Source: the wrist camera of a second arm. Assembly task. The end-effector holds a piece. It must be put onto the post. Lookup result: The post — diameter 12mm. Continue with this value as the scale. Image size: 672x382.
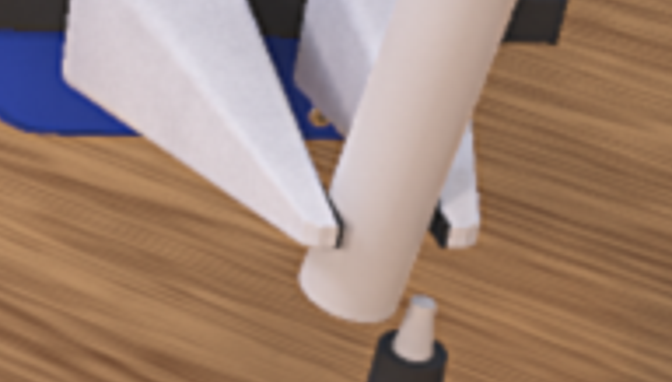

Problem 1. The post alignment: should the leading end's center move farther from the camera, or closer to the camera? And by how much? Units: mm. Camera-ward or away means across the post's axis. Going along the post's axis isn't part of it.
farther, 4 mm

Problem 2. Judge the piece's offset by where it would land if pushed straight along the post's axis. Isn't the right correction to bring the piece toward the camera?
No

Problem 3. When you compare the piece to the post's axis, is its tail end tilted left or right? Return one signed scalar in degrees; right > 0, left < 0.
7.2

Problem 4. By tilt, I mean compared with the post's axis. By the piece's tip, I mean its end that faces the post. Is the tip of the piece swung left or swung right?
It's swung left.

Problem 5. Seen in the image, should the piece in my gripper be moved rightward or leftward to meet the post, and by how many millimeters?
Rightward, 11 mm

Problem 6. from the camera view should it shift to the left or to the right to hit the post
to the right

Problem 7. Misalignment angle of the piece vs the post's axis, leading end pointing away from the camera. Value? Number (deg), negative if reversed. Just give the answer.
1.4
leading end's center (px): (347, 291)
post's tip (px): (423, 302)
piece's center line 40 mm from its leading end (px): (432, 62)
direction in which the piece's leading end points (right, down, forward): [-0.21, 0.85, 0.48]
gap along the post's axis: 1 mm
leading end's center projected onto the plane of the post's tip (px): (345, 300)
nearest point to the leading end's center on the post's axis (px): (425, 294)
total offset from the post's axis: 12 mm
